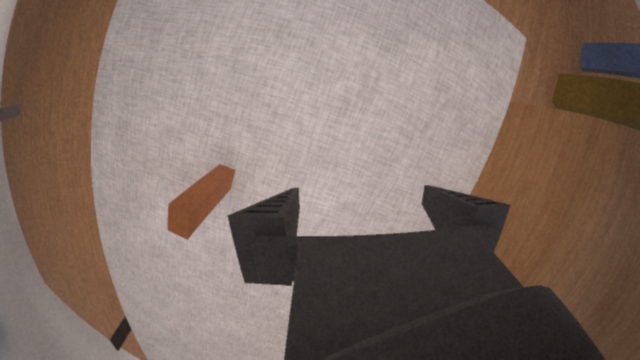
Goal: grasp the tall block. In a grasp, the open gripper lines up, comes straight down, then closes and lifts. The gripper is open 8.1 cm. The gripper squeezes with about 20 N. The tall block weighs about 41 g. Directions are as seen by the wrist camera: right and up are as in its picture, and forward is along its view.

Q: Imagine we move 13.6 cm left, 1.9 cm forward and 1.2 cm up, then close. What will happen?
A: A finger catches its edge, and pushes it aside.
